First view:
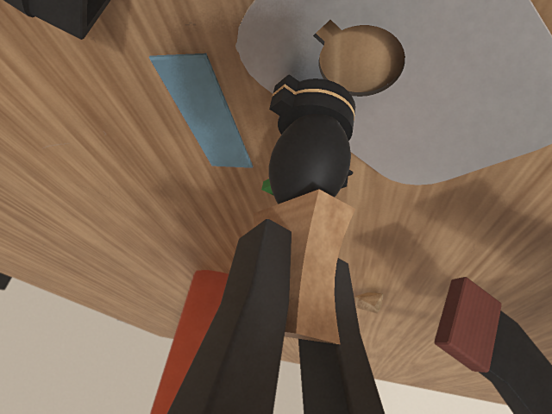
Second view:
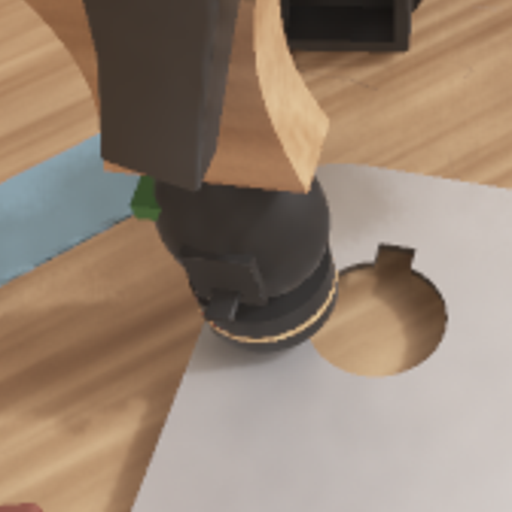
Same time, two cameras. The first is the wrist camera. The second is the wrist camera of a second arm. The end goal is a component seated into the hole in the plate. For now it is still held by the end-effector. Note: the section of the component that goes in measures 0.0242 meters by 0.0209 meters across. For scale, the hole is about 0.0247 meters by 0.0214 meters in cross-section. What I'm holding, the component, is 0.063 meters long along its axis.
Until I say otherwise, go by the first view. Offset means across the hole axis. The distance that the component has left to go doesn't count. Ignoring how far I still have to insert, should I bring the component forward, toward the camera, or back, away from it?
I should bring it forward.
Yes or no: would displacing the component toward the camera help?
Yes
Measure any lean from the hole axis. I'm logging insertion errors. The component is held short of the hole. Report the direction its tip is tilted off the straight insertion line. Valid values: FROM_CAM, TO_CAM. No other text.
TO_CAM
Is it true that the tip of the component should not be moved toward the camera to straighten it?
Yes
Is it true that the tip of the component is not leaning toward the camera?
No
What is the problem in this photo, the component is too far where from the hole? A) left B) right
A
